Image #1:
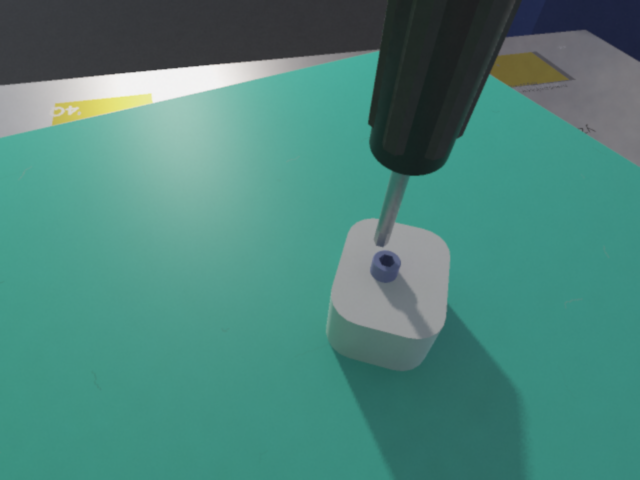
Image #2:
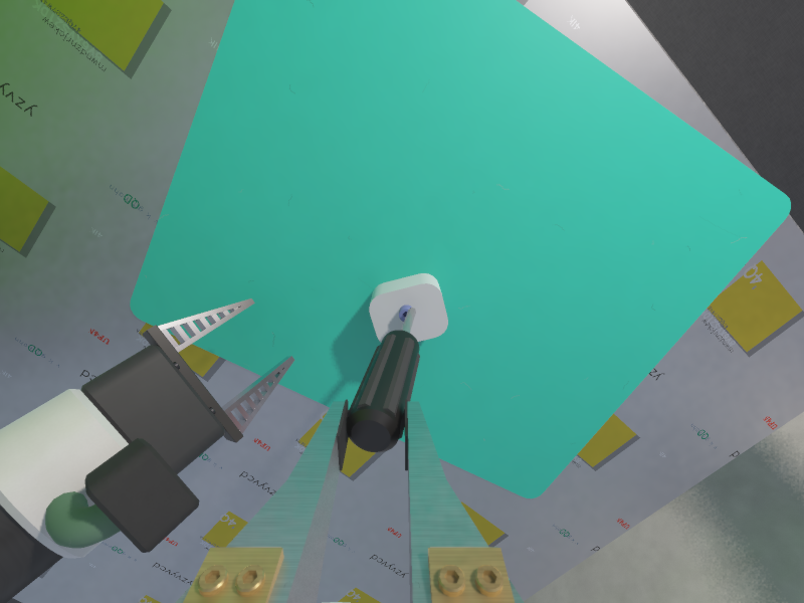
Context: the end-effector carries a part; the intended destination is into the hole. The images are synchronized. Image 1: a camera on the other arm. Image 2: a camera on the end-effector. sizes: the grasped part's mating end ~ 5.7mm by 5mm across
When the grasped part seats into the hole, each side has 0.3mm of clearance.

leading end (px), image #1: [380, 241]
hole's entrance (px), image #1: [387, 260]
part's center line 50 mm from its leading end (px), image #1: [407, 149]
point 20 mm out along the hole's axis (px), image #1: [397, 225]
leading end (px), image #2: [412, 310]
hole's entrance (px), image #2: [406, 315]
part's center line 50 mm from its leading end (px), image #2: [400, 345]
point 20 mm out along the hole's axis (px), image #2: [406, 326]
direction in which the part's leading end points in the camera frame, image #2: [0.16, -0.38, 0.91]
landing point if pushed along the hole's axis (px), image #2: [412, 308]
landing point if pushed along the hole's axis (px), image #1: [378, 248]
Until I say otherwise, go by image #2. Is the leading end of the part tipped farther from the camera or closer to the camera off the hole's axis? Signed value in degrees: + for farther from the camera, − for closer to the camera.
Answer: -3
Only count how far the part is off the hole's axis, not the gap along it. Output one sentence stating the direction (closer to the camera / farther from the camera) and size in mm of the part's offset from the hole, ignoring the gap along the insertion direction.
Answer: The part is 5 mm closer to the camera.
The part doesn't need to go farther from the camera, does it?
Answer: Yes, it does.
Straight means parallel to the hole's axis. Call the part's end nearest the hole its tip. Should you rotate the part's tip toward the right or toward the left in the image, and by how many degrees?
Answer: Toward the left, 9°
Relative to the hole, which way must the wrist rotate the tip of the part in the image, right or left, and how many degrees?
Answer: Left, 9 degrees
